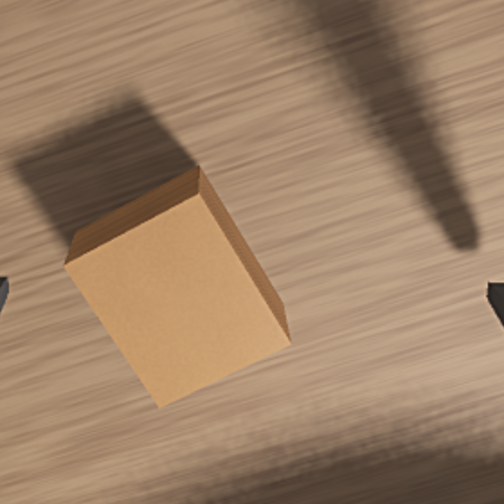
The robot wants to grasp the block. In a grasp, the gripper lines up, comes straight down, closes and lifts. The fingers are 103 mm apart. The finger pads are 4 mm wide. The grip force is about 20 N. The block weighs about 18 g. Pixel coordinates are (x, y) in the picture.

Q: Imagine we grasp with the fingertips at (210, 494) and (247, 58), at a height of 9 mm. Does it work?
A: No.
